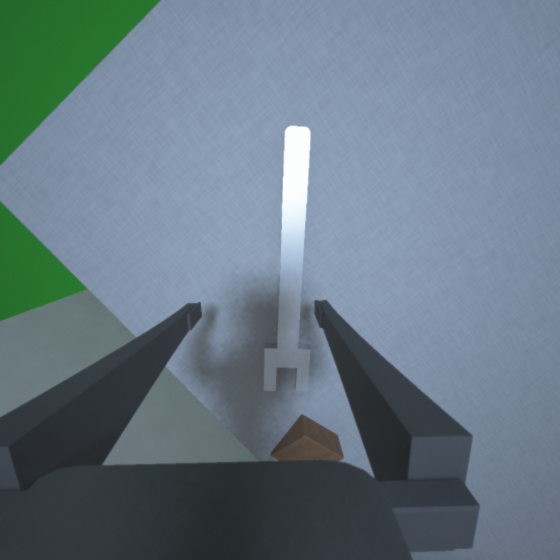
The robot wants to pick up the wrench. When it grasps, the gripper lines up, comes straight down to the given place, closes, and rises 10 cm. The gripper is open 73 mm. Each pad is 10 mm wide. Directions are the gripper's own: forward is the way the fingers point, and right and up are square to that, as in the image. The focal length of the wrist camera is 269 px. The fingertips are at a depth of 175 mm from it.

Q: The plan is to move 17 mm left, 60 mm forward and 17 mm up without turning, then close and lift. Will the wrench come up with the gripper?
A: No.
